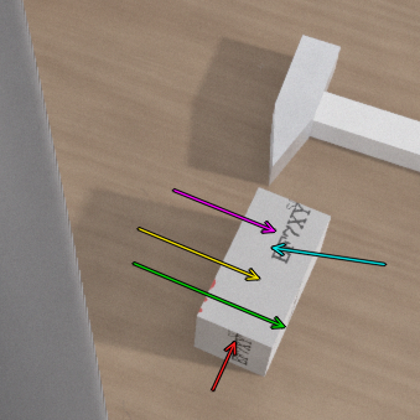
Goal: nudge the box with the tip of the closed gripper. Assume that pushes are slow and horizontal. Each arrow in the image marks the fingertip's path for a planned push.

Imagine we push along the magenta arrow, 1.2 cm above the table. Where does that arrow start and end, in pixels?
From [174, 190] to [273, 230]

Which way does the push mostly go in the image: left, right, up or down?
right

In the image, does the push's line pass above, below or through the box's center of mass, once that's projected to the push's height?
Above it

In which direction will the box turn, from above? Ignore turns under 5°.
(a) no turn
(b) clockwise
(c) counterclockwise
b
